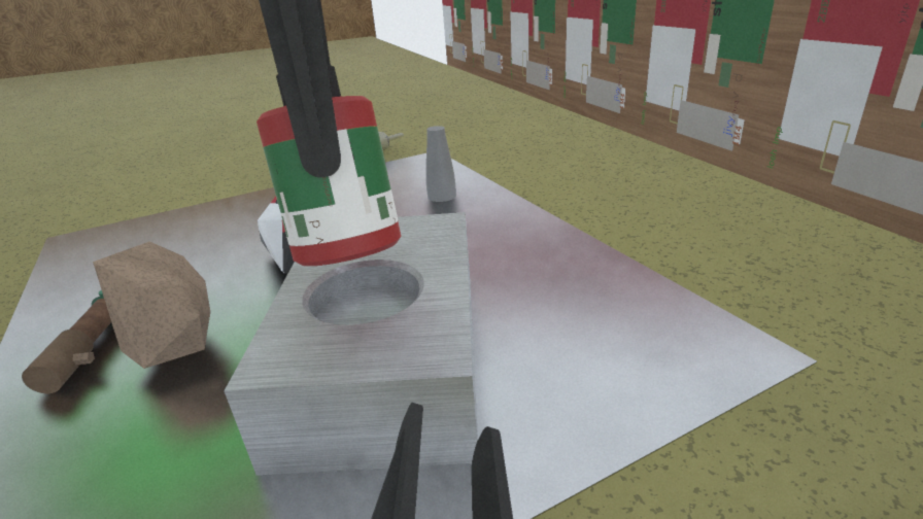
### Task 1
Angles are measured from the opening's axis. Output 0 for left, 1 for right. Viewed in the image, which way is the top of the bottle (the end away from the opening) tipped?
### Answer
0
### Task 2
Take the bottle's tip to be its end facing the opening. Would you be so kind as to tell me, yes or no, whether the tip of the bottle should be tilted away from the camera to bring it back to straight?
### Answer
Yes
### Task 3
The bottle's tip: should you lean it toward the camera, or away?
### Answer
away
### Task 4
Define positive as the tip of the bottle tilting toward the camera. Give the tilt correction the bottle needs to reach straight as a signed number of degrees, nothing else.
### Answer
-17
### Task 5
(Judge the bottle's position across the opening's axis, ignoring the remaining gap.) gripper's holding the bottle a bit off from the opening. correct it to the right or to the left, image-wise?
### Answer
to the right
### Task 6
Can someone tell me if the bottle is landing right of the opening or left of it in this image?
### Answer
It's landing left of it.
